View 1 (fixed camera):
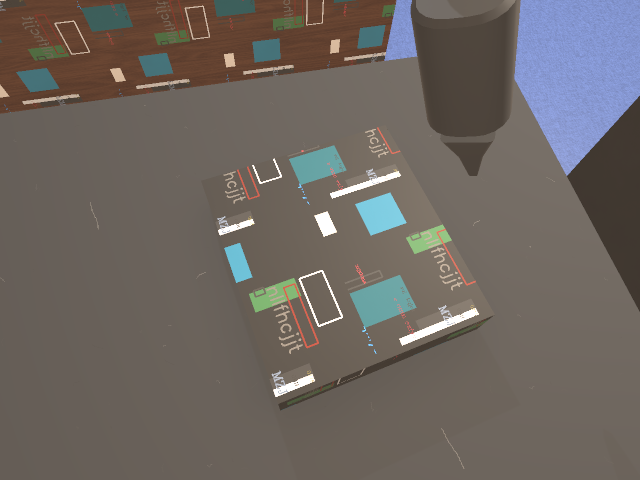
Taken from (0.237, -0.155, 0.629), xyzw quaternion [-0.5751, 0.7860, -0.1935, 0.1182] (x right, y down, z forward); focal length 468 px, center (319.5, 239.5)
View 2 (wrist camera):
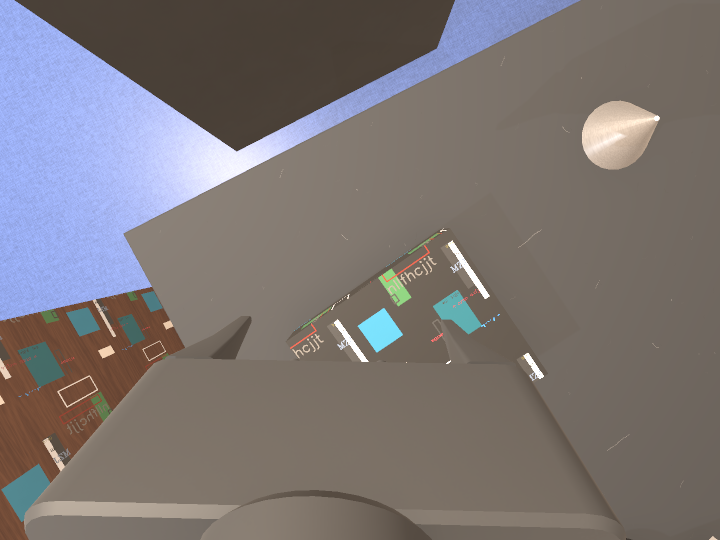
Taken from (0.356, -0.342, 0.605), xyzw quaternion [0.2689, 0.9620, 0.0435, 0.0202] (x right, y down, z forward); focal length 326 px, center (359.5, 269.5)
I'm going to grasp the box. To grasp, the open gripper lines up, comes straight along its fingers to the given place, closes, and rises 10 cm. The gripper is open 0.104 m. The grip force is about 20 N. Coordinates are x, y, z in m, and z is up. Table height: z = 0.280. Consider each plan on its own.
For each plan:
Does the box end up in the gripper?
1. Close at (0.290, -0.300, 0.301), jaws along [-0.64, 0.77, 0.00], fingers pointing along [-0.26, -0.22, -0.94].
No
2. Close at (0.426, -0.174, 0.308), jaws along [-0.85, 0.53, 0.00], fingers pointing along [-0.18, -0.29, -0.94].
No
